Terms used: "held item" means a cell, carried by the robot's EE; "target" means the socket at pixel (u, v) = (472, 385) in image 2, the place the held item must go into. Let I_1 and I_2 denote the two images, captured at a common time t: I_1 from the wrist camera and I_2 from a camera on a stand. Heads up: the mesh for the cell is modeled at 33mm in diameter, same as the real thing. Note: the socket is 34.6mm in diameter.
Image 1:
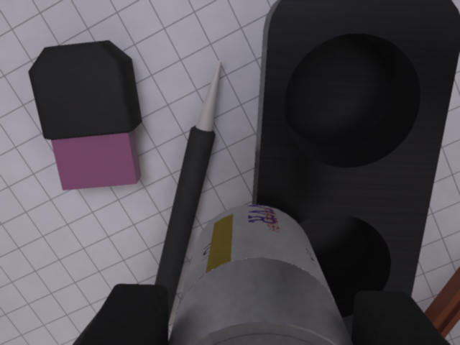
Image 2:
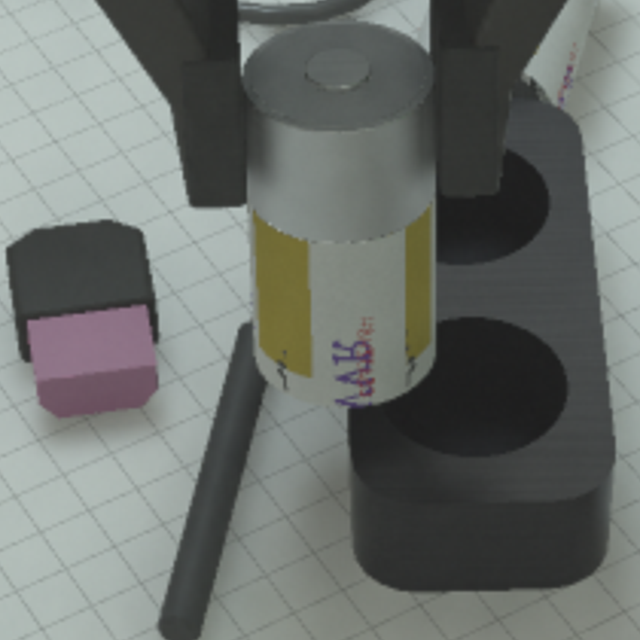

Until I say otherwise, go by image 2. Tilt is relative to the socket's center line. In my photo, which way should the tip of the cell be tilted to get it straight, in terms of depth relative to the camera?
Away from the camera

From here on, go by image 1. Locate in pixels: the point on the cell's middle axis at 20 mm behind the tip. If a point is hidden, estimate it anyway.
(254, 295)

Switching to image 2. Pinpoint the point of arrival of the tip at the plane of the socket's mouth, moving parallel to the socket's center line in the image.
(345, 371)

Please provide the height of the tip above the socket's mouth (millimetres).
6 mm

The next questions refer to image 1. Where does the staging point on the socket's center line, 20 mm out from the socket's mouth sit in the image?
(345, 310)

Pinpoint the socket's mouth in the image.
(330, 268)

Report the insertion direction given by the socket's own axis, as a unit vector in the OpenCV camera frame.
[0.02, -0.32, 0.95]

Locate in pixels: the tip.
(252, 261)

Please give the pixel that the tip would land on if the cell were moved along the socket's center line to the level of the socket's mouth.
(251, 251)

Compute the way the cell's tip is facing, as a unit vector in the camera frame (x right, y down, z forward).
[0.02, -0.20, 0.98]

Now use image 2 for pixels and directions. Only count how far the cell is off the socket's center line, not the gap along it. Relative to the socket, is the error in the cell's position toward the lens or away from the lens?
Away from the lens

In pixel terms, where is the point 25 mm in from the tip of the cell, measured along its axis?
(342, 241)

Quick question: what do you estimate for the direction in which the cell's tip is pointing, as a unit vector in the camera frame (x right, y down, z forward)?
[0.04, 0.75, 0.66]

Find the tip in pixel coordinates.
(345, 349)

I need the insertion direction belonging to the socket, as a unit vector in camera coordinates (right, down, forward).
[0.03, 0.66, 0.75]

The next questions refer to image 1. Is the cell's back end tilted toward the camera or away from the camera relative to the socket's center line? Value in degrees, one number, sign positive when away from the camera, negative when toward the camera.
-6.8
